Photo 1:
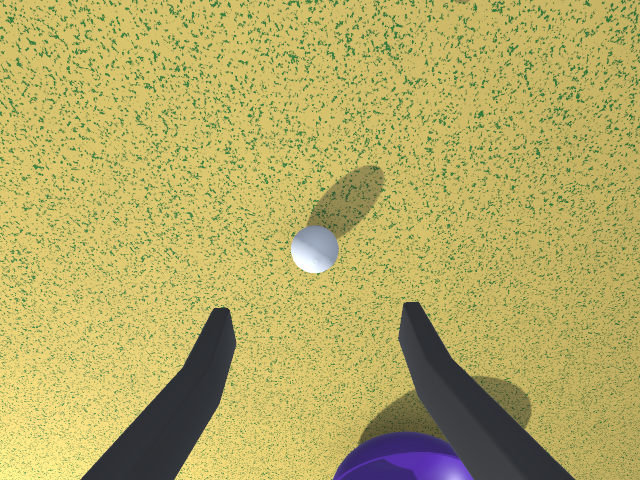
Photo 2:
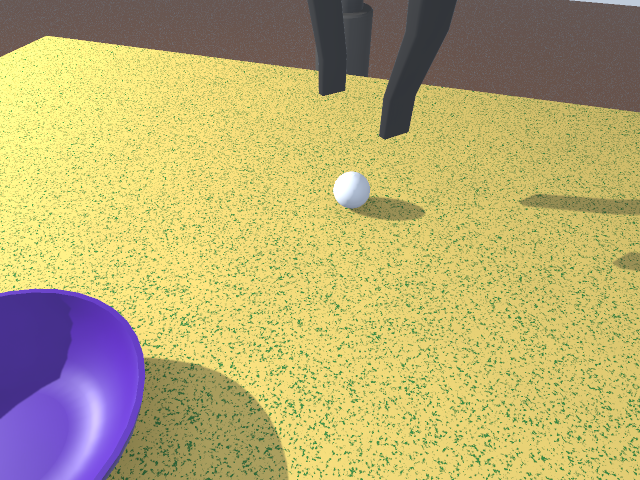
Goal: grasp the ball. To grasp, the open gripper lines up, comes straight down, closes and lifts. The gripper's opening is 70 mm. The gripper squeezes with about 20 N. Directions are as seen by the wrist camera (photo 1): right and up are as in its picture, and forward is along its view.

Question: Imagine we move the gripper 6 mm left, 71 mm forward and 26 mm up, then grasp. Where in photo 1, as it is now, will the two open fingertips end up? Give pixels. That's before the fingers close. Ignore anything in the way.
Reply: [256, 255] and [362, 252]

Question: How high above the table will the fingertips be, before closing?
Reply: 8 mm

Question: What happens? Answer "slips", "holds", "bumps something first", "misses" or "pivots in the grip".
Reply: holds
